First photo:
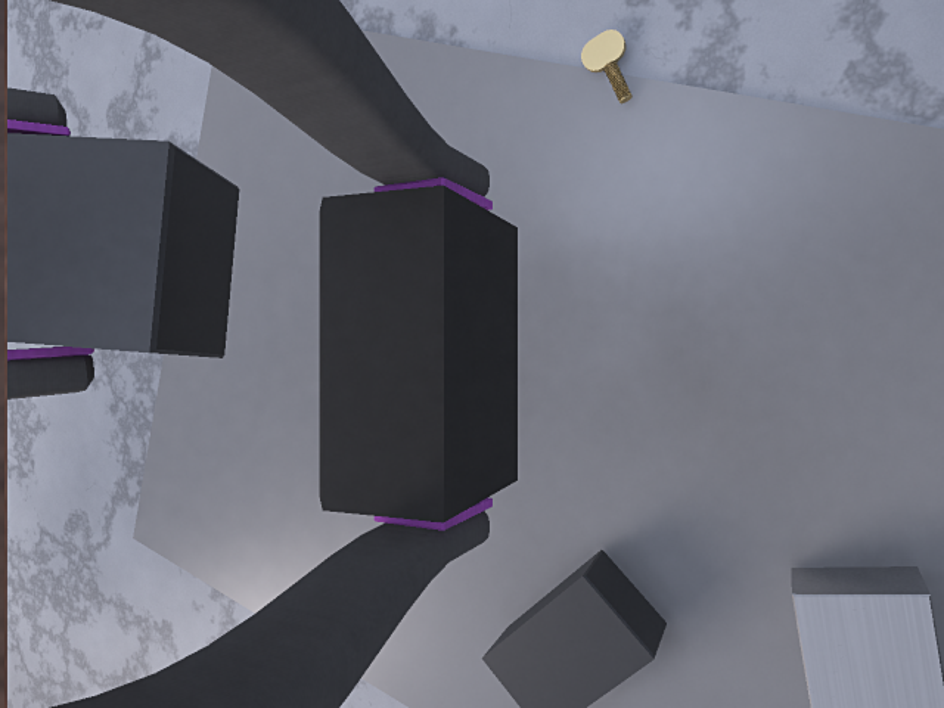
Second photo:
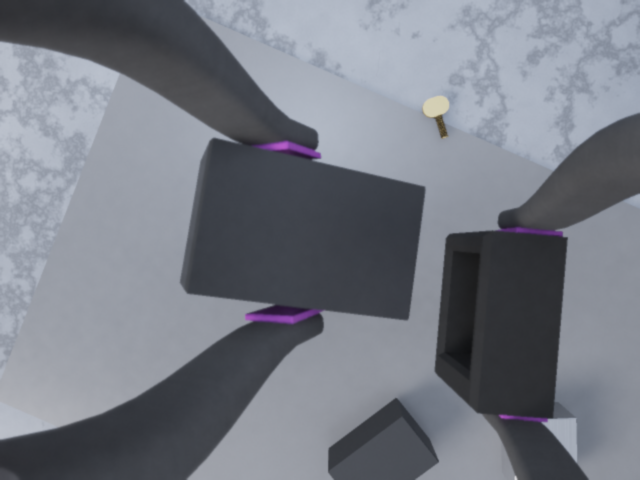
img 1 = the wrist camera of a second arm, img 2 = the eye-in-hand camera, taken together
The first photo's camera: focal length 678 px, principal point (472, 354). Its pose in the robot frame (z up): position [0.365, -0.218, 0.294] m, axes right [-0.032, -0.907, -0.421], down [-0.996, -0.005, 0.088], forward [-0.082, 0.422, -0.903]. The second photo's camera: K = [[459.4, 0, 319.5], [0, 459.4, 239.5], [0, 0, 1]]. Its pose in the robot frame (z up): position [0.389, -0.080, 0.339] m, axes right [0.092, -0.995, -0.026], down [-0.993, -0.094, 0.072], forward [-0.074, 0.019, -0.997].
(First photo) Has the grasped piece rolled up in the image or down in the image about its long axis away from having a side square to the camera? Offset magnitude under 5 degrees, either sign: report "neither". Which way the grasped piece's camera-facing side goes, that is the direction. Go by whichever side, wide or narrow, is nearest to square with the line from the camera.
up
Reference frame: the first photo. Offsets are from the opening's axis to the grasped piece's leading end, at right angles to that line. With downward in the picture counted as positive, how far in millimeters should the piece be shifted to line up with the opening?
+19.7 mm
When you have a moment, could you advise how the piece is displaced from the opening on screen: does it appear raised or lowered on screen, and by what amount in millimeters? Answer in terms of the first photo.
Raised, 19.7 mm
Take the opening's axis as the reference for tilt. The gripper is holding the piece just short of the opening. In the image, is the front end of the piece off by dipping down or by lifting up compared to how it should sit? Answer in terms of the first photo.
down
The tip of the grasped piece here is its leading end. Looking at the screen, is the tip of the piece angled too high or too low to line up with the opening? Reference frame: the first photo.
Too low
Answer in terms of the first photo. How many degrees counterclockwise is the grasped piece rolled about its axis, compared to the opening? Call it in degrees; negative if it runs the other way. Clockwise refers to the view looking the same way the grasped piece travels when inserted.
+3
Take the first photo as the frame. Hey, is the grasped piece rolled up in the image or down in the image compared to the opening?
up
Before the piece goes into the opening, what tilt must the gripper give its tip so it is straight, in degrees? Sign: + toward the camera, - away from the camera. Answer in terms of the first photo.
+16°
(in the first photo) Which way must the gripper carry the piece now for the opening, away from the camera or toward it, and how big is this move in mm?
Away from the camera, 17.7 mm.
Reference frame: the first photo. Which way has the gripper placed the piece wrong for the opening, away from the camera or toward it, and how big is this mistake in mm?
Toward the camera, 17.7 mm.
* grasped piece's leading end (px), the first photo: (202, 260)
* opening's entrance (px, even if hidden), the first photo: (368, 344)
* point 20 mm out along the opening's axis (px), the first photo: (295, 345)
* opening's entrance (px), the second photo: (457, 306)
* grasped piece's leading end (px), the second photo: (394, 253)
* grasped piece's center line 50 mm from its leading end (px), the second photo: (248, 227)
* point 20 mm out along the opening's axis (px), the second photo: (405, 301)
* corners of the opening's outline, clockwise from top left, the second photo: (448, 250), (478, 251), (467, 373), (439, 351)
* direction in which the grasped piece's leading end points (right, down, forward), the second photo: [0.93, 0.16, 0.32]
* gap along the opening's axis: 29.9 mm
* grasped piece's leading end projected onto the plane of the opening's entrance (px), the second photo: (481, 260)
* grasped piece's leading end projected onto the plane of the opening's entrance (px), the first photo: (319, 253)
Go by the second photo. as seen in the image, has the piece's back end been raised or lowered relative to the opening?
it's been raised.
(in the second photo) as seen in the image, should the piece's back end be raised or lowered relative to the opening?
it should be lowered.
